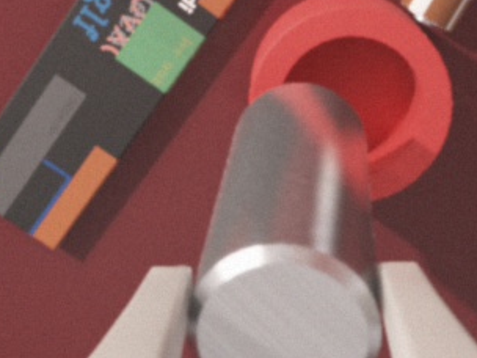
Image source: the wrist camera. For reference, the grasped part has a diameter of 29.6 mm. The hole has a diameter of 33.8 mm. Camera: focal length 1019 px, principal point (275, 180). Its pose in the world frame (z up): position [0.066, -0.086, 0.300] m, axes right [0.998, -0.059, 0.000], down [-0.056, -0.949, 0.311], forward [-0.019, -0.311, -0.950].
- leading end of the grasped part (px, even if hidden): (300, 143)
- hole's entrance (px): (350, 108)
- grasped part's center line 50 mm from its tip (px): (291, 241)
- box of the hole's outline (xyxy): [278, 35, 424, 177]
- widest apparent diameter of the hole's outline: 147 px
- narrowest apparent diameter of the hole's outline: 141 px
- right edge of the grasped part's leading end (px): (356, 134)
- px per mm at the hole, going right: 4.4
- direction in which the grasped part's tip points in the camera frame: [0.05, -0.38, 0.92]
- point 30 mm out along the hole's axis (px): (361, 144)
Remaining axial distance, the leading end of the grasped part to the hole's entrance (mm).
Unclear from nearly end-on: roughly 5 to 30 mm. A look from the side would help.
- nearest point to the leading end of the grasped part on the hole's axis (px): (353, 117)
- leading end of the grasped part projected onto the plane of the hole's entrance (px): (299, 133)
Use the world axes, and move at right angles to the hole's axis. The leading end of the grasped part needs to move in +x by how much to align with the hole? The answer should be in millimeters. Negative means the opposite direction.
12
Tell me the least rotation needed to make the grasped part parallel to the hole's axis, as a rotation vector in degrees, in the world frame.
[-4, 3, 0]
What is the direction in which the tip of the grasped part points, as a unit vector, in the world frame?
[0.06, 0.07, -1.00]
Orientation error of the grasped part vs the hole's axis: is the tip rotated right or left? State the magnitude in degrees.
right, 4 degrees
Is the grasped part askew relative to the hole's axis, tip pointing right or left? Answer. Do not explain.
right
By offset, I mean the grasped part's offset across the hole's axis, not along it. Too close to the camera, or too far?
Too far.
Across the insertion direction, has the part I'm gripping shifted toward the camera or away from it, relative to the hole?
It has shifted away from the camera.
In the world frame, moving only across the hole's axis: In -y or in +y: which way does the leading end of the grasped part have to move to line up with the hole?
+y
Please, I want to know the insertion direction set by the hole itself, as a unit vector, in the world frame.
[0.00, 0.00, -1.00]
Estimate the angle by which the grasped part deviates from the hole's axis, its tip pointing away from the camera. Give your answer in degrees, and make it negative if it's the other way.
-4
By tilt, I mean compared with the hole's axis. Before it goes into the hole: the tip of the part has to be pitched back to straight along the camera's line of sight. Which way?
Away from the lens
